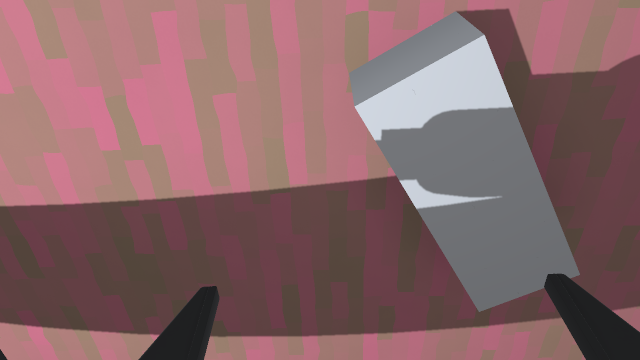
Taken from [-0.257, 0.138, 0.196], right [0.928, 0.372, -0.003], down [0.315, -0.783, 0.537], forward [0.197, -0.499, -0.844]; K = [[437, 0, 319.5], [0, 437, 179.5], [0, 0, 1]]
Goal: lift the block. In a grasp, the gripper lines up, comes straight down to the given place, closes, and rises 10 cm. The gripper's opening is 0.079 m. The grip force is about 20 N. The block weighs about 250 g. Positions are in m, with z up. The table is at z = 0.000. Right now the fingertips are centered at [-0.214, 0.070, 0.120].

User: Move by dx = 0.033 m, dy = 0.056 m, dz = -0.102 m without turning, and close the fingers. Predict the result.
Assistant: A finger catches its edge, and pushes it aside.

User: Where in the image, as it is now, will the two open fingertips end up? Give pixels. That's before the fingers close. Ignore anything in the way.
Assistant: [388, 24] and [592, 13]

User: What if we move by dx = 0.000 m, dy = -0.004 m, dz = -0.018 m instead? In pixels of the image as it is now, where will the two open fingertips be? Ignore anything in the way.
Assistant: [227, 253] and [506, 243]

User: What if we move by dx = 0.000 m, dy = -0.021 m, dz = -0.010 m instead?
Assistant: [207, 312] and [483, 303]

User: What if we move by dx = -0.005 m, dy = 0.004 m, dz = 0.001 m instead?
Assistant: [203, 277] and [540, 264]
